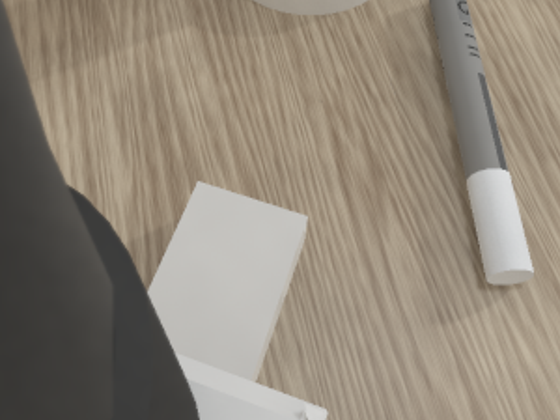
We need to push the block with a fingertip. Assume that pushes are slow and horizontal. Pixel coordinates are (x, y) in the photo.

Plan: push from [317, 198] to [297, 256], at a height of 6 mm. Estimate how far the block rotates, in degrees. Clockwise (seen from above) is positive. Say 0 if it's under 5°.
9
